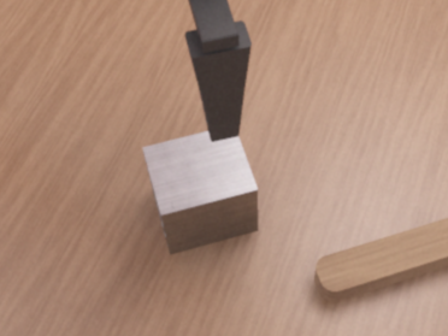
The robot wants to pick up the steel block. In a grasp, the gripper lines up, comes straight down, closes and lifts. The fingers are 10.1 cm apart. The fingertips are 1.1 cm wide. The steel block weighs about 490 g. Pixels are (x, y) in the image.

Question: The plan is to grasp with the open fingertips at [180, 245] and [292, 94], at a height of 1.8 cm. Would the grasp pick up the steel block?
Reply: No
